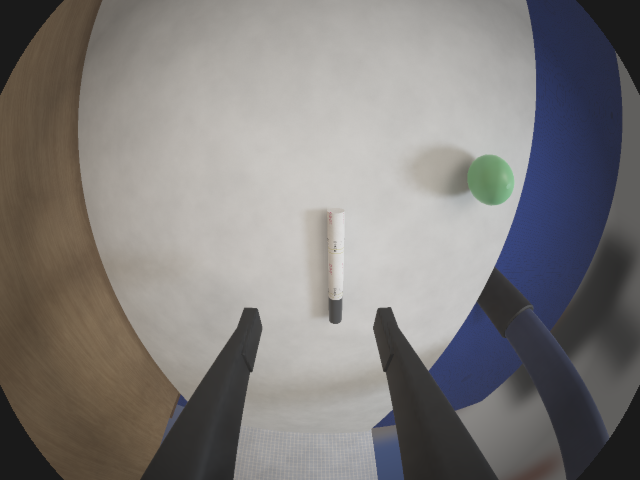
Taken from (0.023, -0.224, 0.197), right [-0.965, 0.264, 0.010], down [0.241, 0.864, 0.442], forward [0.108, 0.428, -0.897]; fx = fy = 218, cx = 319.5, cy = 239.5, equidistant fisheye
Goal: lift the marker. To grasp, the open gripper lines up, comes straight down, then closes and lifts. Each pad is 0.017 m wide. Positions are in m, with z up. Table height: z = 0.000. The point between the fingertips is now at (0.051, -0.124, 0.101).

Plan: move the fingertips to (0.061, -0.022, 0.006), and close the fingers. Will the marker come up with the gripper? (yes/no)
yes
